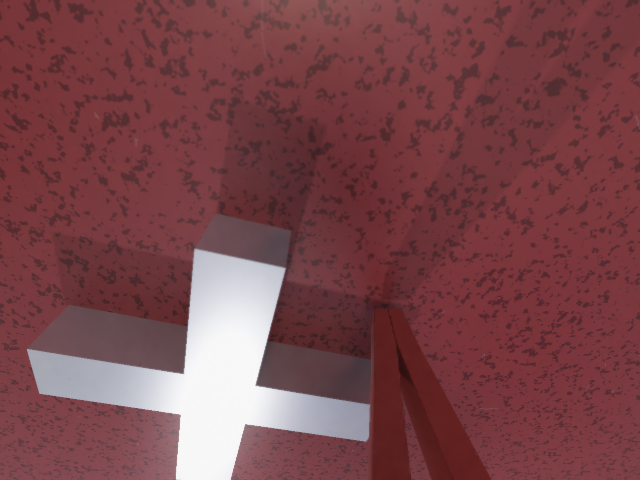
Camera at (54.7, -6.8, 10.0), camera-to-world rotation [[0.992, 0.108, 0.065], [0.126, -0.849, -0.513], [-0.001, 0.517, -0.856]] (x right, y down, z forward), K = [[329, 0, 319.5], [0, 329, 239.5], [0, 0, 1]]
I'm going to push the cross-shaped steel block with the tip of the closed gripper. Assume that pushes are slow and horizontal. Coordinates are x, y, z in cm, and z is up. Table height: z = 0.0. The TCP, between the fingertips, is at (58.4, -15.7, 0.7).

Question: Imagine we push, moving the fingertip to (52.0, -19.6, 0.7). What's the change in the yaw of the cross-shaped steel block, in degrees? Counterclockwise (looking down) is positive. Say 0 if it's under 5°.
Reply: 0
